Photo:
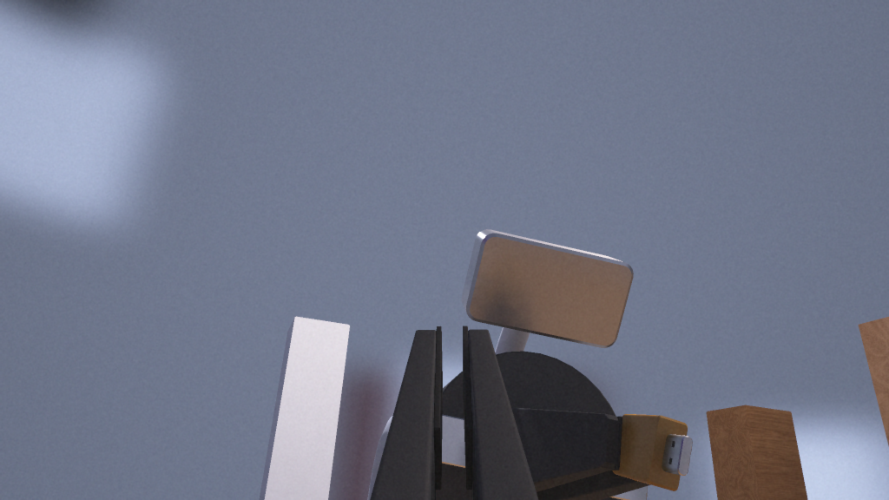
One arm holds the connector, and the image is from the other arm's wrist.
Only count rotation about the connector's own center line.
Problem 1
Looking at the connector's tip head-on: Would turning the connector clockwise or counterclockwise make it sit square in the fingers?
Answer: Counterclockwise
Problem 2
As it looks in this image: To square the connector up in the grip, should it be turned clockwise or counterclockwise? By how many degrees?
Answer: Counterclockwise, 5°
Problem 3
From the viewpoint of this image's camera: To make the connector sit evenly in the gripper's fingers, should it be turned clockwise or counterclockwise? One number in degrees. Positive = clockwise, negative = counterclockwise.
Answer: -5
